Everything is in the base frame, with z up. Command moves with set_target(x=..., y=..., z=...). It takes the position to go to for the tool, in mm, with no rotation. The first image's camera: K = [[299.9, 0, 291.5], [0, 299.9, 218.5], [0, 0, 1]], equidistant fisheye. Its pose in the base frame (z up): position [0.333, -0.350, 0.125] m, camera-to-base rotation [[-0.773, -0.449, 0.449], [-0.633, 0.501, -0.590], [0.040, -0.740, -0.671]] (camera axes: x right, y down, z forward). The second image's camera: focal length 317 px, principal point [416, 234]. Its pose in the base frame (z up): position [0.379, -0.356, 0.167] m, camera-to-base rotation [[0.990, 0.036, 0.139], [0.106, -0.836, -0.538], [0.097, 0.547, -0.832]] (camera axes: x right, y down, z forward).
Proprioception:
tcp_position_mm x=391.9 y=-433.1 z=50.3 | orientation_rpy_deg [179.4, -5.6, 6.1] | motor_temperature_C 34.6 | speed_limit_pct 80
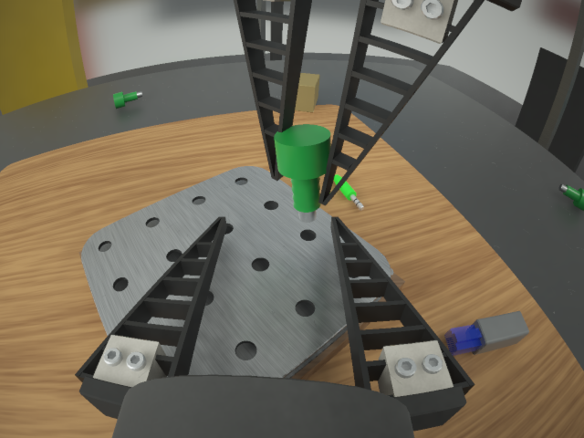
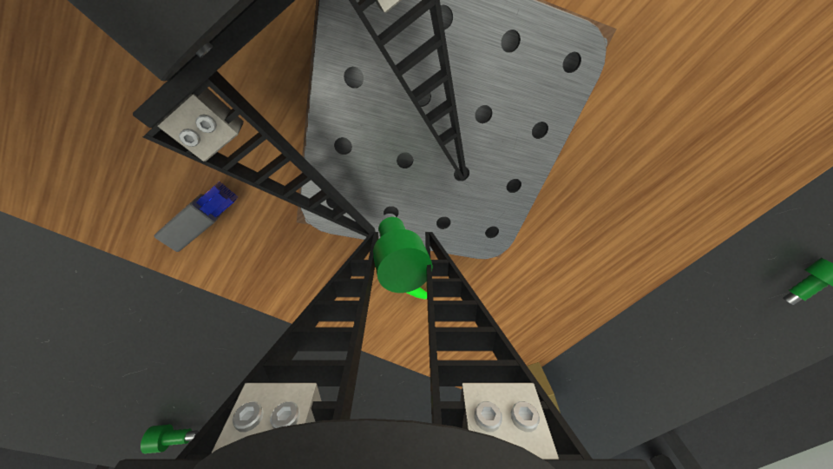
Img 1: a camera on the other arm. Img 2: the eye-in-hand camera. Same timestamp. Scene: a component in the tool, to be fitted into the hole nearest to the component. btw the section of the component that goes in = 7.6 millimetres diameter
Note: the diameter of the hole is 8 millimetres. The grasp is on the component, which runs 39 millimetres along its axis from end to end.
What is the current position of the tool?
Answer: x=391.9 y=-433.1 z=50.3
